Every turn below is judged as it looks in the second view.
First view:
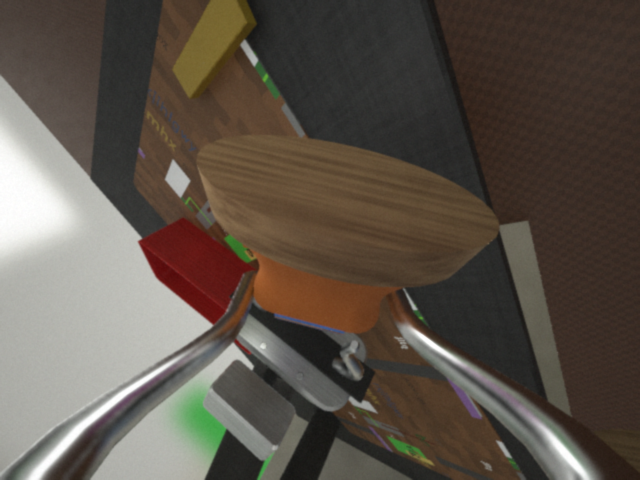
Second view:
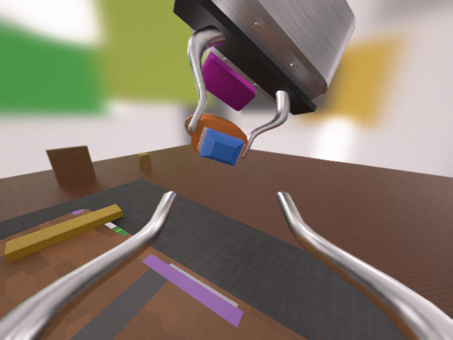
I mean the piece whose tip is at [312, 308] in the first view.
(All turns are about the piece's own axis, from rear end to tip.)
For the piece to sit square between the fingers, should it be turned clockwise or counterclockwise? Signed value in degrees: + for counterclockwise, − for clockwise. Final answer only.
-12
